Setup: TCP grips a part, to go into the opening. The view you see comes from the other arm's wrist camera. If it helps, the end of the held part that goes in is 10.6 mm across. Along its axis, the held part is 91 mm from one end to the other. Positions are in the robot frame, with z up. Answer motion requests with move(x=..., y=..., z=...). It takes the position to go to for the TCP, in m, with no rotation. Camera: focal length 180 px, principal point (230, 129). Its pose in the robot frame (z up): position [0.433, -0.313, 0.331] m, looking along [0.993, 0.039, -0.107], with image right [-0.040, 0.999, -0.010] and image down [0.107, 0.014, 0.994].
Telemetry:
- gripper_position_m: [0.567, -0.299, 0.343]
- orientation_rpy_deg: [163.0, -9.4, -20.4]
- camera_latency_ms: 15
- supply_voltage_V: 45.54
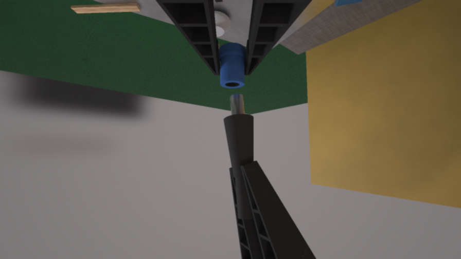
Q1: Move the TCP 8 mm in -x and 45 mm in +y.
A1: move(x=0.559, y=-0.254, z=0.343)
